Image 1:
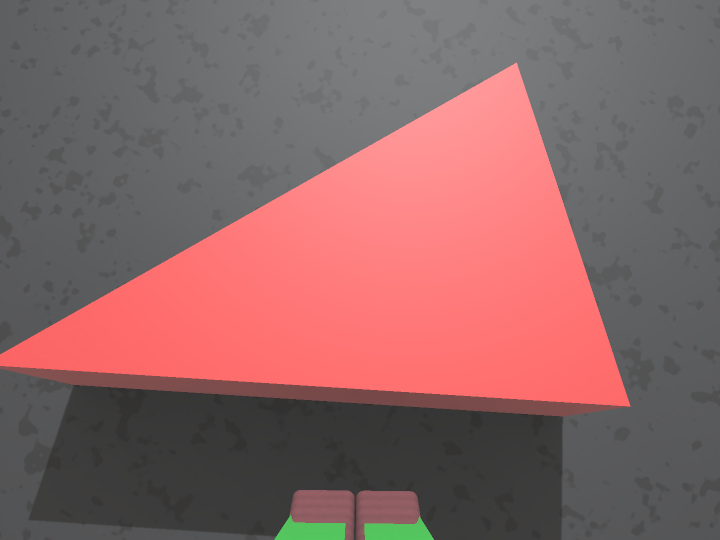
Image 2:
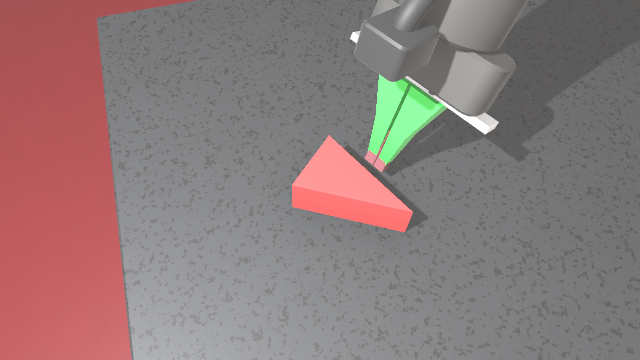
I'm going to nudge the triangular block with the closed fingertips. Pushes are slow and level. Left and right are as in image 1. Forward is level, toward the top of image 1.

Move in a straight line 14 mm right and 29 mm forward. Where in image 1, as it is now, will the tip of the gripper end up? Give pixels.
(440, 328)

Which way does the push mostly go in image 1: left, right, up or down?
up

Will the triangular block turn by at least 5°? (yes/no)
yes

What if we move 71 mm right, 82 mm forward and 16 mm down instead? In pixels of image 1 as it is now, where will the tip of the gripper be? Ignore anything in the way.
(700, 87)
